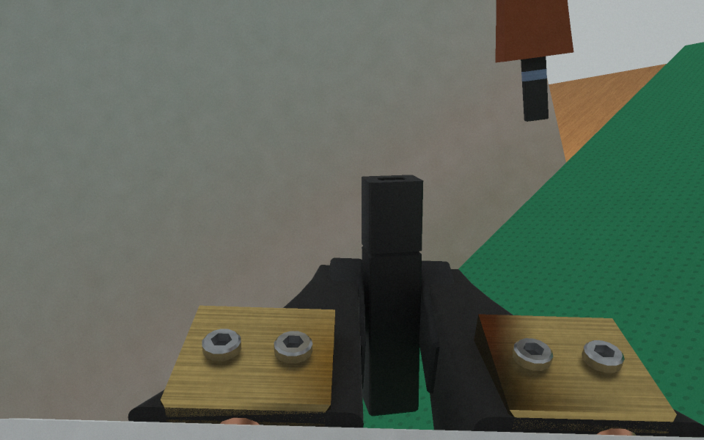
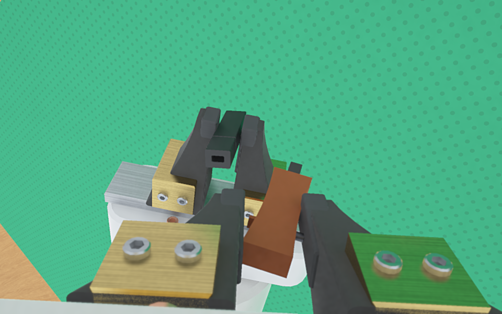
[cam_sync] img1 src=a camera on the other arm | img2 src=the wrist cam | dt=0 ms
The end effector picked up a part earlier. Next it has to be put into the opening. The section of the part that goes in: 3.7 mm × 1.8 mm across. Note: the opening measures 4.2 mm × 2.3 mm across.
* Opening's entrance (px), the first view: [391, 178]
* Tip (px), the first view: [536, 119]
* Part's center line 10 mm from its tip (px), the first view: [533, 58]
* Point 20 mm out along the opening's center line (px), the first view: [392, 46]
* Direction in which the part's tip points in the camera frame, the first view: [0.13, 0.96, 0.24]
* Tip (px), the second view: [296, 165]
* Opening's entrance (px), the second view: [217, 159]
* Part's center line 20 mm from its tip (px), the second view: [284, 199]
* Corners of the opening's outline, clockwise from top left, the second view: [211, 155], [223, 156], [224, 162], [211, 161]
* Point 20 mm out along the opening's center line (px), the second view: [204, 189]
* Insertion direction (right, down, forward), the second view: [0.12, -0.44, 0.89]
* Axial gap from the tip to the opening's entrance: 9 mm
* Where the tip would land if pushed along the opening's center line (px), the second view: [296, 153]
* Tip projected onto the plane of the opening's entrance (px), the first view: [533, 170]
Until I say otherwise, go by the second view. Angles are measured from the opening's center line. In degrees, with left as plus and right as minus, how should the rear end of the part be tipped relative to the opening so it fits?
-7°
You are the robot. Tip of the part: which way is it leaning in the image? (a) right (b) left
a
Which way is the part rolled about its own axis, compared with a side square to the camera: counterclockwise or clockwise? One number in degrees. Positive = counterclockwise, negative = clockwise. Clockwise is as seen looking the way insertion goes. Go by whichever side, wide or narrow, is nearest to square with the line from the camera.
+3
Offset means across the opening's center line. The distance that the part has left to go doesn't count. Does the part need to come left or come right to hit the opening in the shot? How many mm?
Left, 25 mm
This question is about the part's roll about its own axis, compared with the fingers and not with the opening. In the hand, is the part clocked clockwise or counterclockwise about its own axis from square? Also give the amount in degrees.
7° clockwise
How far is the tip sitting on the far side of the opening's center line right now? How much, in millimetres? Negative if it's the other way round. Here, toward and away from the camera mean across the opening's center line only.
-9
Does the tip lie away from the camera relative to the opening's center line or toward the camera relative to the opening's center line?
Toward
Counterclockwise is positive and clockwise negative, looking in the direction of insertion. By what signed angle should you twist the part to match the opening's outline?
+10°
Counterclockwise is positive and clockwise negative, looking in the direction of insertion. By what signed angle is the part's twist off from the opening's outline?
-10°
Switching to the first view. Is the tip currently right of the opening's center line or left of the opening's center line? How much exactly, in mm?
23 mm right
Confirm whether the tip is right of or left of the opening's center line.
Right
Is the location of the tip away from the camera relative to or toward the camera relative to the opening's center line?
Away
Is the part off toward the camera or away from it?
away
